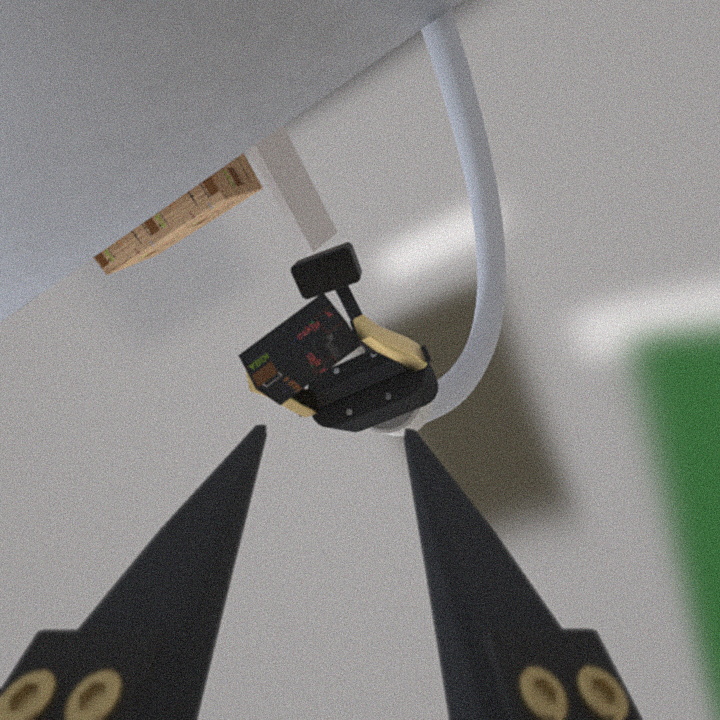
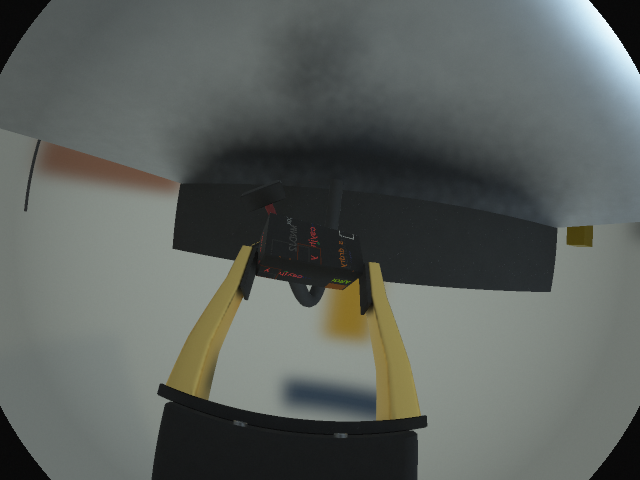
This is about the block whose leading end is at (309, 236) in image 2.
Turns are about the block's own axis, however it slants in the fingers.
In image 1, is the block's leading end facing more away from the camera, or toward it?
toward
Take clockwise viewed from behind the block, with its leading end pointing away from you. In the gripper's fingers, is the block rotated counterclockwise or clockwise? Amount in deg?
clockwise, 18°
